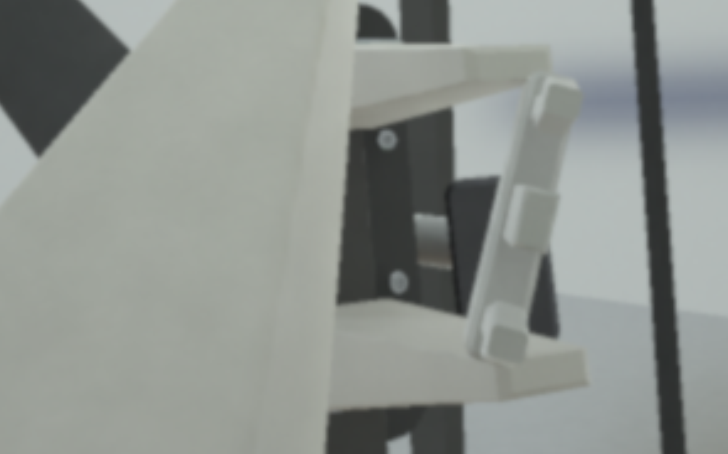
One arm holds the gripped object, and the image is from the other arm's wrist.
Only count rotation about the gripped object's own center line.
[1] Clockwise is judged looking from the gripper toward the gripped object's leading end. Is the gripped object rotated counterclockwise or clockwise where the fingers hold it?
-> Counterclockwise

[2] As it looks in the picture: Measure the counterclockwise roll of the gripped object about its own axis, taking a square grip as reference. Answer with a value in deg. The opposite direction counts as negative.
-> -20

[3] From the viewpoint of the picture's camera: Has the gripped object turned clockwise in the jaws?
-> Yes
